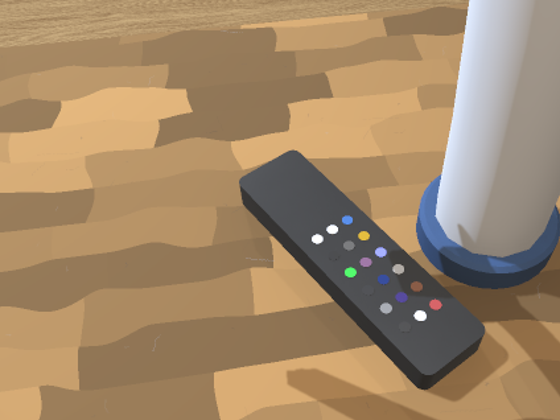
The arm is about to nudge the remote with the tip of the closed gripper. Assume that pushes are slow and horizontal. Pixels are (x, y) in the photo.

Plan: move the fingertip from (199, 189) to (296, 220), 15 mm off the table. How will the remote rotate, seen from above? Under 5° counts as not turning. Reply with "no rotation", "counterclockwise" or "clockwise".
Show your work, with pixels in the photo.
In the photo, it goes mostly right.
The center of mass is at (352, 259). Projected to the push's height, it's at (352, 253).
The push's line passes above the center of mass.
Pushing right, above the center of mass, turns it clockwise.
Answer: clockwise
